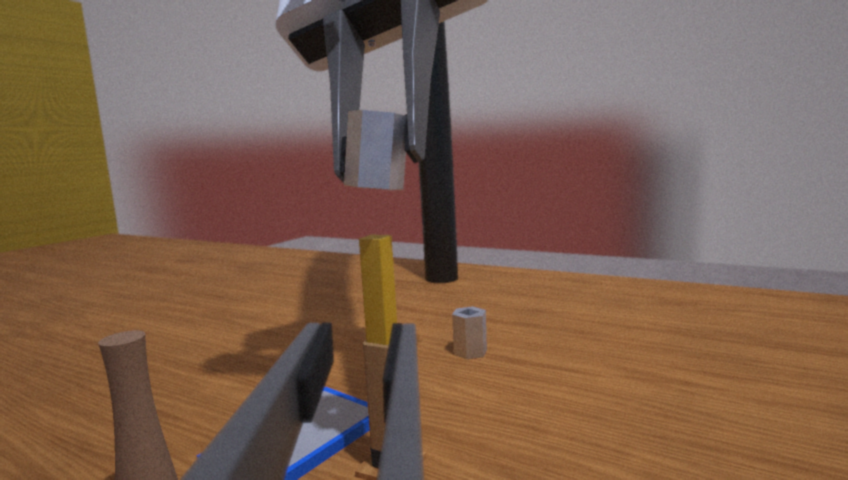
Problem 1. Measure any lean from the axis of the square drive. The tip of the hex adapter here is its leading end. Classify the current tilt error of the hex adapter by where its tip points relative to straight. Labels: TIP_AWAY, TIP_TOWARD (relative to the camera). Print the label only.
TIP_TOWARD
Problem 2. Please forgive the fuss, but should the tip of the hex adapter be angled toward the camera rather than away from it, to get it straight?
No
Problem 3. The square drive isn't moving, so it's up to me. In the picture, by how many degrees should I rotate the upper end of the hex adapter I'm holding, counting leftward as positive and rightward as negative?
8°
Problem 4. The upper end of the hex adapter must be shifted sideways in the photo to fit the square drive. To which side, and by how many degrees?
Left, 8°
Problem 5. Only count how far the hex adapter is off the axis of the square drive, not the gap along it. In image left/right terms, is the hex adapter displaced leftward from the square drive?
No
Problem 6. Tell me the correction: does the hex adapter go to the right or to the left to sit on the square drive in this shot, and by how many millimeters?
To the left, 0.9 millimeters
